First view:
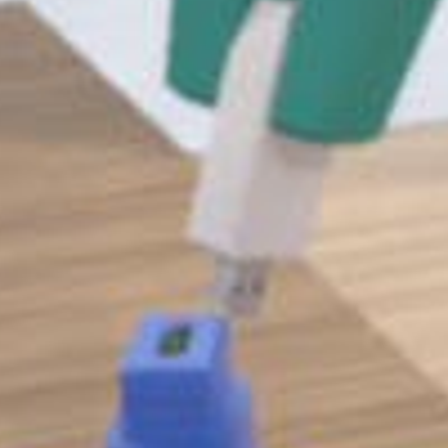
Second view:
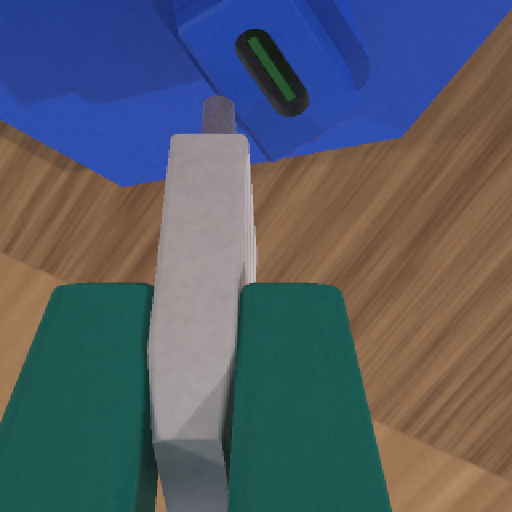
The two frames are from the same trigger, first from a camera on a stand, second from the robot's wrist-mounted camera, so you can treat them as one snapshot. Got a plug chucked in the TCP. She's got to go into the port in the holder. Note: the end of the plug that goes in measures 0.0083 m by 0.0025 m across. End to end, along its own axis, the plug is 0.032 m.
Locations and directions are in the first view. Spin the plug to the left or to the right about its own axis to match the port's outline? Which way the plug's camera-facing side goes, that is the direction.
right
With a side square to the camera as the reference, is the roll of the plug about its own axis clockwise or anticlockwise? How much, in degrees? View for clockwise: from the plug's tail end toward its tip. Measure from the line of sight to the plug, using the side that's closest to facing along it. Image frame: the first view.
31 degrees clockwise
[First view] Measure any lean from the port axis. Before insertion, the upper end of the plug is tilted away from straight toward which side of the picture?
Right
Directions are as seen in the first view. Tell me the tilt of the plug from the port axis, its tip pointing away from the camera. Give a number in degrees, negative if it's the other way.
-9
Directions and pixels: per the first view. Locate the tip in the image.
(230, 315)
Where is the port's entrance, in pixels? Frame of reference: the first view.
(174, 340)
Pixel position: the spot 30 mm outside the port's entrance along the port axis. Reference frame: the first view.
(152, 55)
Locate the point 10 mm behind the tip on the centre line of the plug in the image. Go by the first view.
(253, 221)
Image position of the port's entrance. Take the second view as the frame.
(272, 73)
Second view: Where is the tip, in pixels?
(221, 129)
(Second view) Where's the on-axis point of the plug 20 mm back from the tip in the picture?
(205, 330)
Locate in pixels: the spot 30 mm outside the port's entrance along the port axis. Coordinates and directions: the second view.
(320, 282)
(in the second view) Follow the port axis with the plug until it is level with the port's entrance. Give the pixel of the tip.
(219, 116)
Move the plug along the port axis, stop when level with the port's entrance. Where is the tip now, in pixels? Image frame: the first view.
(231, 336)
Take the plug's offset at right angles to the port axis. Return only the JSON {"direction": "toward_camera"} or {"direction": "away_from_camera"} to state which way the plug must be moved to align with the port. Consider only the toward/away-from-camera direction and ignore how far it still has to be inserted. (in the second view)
{"direction": "toward_camera"}
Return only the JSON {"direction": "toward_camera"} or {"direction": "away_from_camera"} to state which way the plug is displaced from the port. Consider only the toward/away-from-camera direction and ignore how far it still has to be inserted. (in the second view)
{"direction": "away_from_camera"}
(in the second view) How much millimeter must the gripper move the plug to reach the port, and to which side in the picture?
5 mm to the right
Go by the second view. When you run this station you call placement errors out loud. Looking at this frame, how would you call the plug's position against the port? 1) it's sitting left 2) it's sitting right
1
